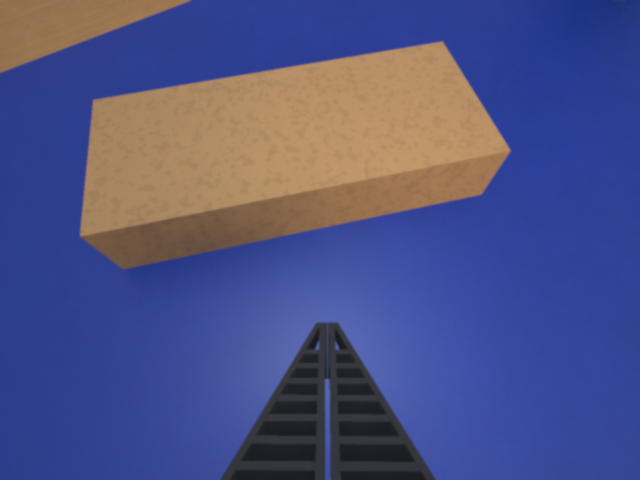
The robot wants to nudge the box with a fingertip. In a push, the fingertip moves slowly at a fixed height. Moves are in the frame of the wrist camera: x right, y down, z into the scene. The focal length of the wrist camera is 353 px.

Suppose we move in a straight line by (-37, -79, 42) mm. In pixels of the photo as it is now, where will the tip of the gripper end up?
(248, 144)

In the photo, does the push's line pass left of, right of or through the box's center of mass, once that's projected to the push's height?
Left of it

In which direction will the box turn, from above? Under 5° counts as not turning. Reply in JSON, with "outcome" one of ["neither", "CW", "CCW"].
{"outcome": "CW"}

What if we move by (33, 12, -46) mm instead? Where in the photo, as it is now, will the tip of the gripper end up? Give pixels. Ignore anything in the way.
(470, 426)
